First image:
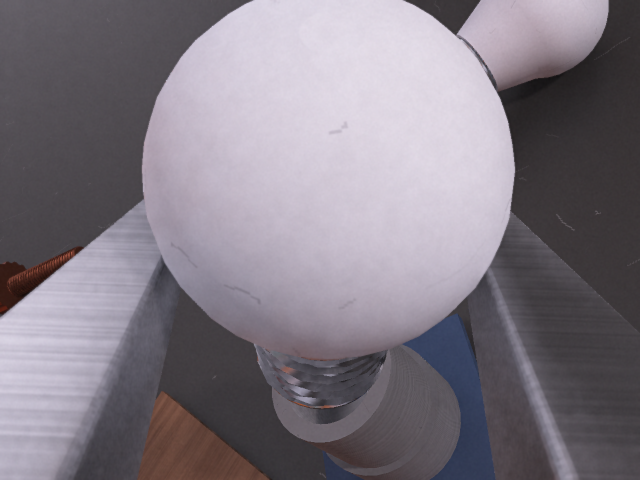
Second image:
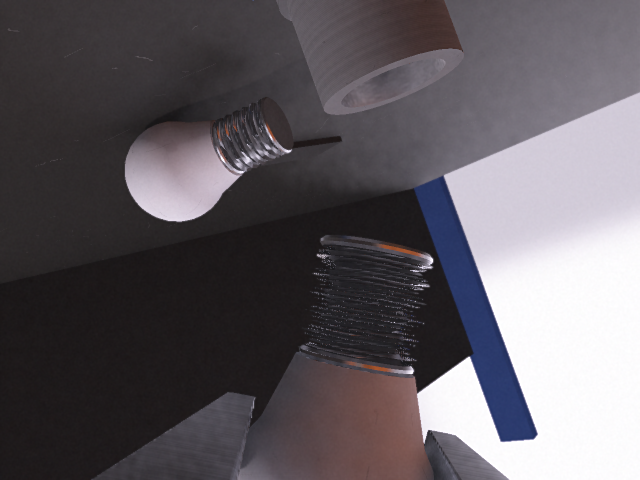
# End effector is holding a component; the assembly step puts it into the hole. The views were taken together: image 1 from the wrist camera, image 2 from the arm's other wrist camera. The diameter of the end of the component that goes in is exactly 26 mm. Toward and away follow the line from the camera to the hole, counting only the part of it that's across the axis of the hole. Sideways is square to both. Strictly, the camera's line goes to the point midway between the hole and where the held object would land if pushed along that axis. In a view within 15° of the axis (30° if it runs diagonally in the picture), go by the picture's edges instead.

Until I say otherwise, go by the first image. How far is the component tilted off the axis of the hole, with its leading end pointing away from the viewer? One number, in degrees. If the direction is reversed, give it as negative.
25
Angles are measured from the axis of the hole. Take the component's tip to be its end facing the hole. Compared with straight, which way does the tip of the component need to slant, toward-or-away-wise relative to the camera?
Toward the camera
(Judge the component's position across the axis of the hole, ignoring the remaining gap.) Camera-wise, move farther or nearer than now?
Farther
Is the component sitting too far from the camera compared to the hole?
No
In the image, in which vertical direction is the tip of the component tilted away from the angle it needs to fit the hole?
Down
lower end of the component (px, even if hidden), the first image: (321, 348)
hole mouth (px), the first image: (328, 373)
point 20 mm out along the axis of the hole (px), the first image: (287, 344)
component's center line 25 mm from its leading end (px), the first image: (323, 288)
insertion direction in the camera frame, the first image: [0.50, 0.49, 0.71]
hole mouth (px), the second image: (393, 84)
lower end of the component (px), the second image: (376, 246)
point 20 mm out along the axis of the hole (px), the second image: (421, 161)
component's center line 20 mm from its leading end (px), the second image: (360, 336)
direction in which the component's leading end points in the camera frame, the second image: [0.19, -0.98, 0.10]
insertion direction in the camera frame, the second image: [-0.33, -0.94, 0.05]
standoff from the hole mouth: 35.9 mm
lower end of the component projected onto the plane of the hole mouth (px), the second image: (322, 94)
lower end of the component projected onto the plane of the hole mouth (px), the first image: (396, 404)
